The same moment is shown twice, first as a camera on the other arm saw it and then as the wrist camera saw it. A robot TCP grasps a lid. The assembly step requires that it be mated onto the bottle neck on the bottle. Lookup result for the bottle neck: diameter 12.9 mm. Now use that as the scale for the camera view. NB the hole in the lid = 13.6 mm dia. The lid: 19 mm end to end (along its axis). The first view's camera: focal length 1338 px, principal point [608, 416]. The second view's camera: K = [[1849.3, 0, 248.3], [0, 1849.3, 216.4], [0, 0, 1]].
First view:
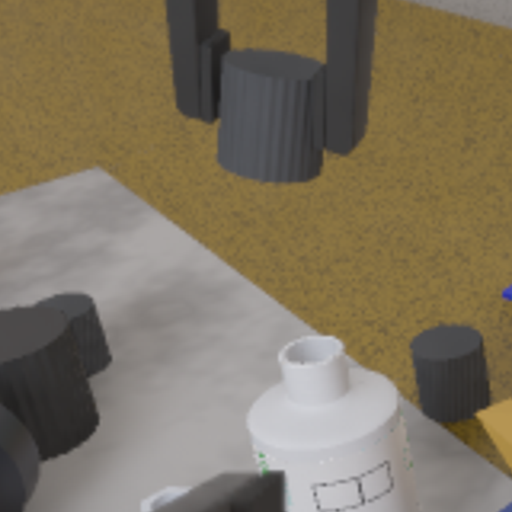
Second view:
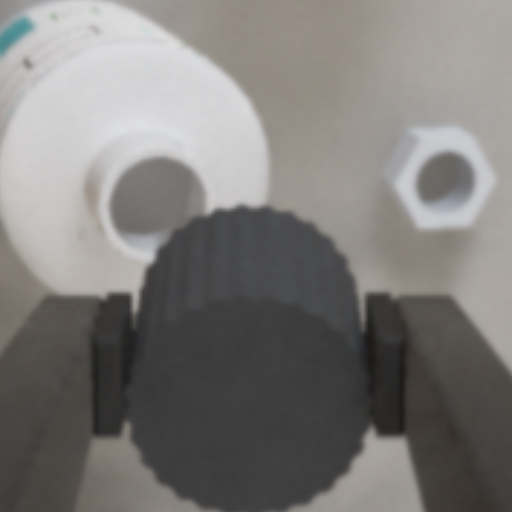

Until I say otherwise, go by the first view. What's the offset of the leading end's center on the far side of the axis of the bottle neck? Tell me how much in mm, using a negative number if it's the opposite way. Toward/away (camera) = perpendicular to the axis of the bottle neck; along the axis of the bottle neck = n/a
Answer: +0.1
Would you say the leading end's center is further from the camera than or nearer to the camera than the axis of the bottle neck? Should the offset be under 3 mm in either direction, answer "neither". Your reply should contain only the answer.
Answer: neither
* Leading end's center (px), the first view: [269, 165]
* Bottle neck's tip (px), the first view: [311, 350]
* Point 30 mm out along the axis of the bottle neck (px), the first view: [280, 211]
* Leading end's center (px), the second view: [248, 307]
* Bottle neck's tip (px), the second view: [158, 205]
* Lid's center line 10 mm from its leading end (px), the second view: [248, 358]
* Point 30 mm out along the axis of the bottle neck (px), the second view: [223, 279]
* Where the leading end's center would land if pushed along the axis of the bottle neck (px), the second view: [159, 205]
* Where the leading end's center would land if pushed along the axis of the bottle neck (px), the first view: [310, 350]
